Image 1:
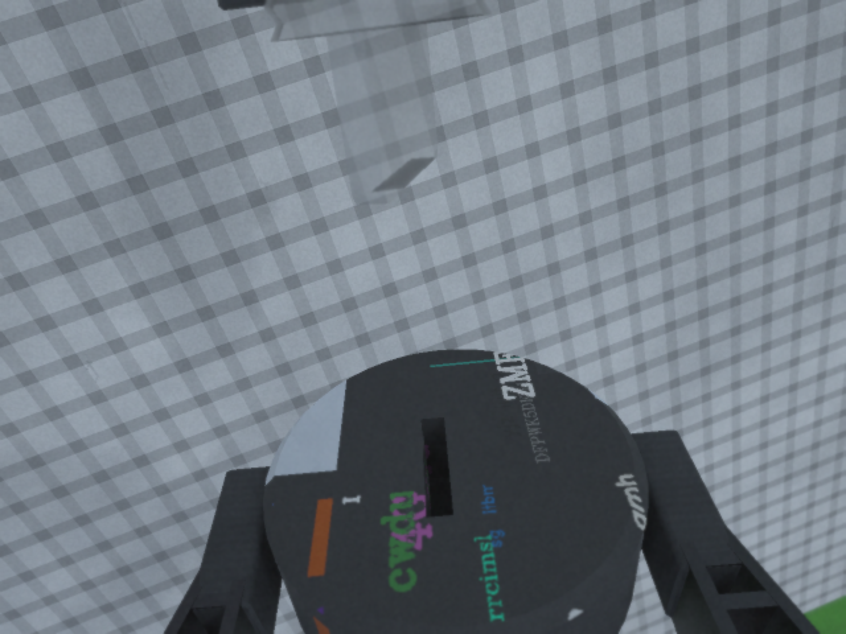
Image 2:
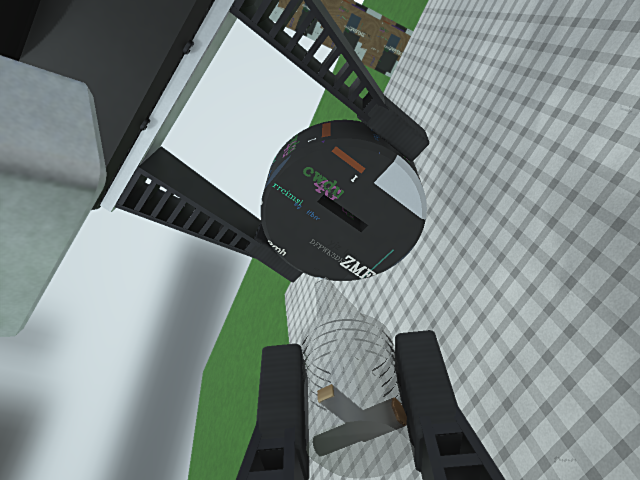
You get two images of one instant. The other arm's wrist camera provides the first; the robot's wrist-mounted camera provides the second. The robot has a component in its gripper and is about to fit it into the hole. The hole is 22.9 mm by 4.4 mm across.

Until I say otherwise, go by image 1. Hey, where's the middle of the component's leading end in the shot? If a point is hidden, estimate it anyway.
[401, 178]

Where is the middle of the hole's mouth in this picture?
[435, 462]

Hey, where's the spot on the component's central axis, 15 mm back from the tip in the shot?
[385, 45]

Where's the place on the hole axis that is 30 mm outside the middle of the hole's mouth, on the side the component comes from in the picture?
[419, 321]

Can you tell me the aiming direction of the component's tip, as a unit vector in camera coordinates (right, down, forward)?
[0.11, 0.88, 0.46]

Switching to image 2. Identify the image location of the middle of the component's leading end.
[341, 300]

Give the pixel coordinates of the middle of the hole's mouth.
[343, 213]

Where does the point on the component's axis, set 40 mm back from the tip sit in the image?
[358, 425]

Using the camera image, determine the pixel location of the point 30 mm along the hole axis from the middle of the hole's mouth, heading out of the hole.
[344, 258]

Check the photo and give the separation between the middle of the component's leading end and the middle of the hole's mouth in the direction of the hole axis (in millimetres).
52.7 mm

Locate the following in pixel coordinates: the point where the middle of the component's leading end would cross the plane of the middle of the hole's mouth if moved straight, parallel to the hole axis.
[339, 210]

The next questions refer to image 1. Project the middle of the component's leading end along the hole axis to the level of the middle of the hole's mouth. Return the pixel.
[436, 471]

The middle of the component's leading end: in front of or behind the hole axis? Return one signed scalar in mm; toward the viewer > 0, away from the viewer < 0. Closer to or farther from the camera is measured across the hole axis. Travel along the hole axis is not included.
2.0

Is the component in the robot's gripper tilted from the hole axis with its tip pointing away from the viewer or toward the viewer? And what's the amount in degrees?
toward, 6°

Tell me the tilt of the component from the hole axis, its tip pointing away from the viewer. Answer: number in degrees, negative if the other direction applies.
-6

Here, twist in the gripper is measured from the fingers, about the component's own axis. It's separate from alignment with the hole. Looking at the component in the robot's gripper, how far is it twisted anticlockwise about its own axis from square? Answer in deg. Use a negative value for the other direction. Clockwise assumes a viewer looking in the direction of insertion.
28

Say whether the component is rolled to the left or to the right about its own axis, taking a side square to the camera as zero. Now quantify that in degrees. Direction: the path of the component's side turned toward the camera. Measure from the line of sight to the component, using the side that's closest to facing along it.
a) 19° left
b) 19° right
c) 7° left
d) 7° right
a

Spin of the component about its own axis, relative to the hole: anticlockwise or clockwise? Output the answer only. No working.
clockwise

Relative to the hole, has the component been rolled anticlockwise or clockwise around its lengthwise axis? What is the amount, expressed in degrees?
clockwise, 17°

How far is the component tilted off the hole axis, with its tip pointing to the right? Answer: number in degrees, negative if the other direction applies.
0

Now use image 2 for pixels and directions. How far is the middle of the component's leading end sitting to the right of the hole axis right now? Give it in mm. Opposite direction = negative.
-1.5
